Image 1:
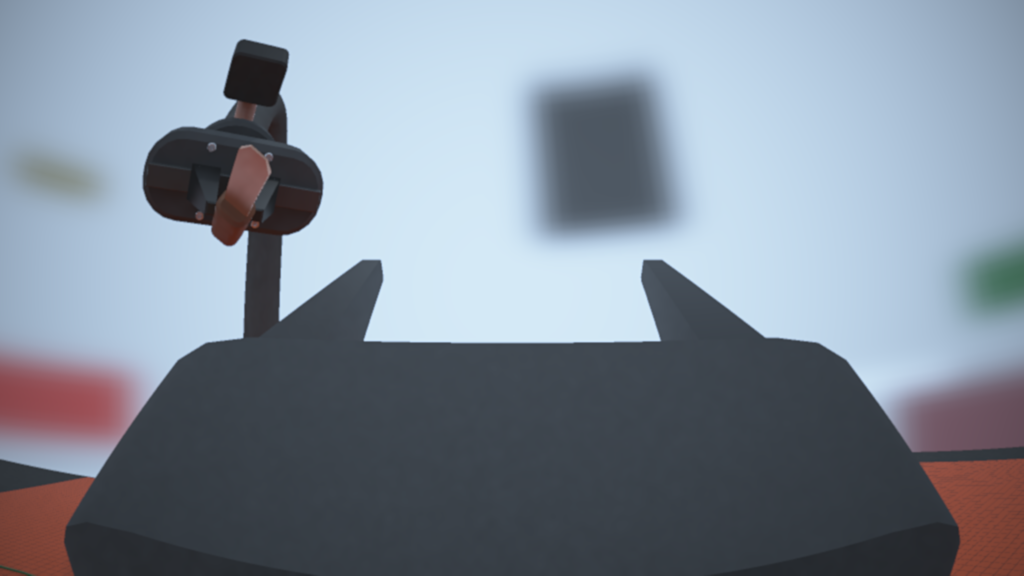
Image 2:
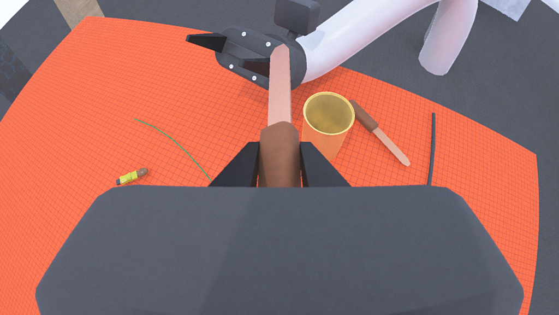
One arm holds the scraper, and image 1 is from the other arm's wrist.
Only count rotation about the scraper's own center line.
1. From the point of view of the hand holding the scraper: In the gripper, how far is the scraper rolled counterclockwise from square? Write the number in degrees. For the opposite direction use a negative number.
31
